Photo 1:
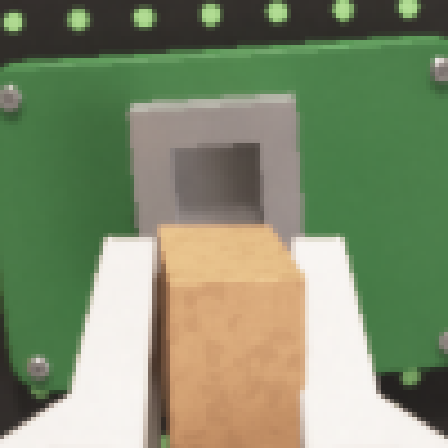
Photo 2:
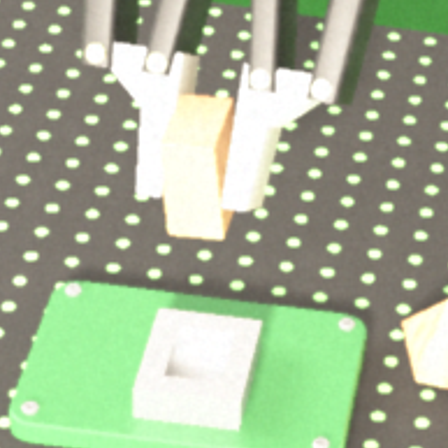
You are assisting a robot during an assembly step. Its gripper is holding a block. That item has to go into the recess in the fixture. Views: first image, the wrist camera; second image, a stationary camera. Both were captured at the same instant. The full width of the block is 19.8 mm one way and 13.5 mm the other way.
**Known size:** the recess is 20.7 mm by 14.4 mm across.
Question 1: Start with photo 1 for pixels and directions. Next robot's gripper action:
Swing the block's tail end 5 degrees left and 5 degrees down in the image, pivoting on its leading end. Turn it 4 degrees counterclockwise, as seen from its tail end. Shift the block 0.9 mm up in the image. Then guide it straight in.
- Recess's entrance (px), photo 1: [218, 207]
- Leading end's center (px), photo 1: [213, 303]
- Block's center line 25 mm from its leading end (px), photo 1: [235, 365]
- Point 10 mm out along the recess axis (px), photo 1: [218, 223]
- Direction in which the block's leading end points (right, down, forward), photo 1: [-0.10, 0.02, 1.00]
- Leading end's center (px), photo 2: [206, 211]
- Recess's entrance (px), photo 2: [199, 354]
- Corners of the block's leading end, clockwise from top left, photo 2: [189, 184], [242, 188], [223, 239], [169, 235]
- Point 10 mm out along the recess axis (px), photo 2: [199, 323]
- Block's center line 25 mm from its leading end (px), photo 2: [197, 131]
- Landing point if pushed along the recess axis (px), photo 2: [201, 352]
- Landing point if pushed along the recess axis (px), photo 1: [216, 212]
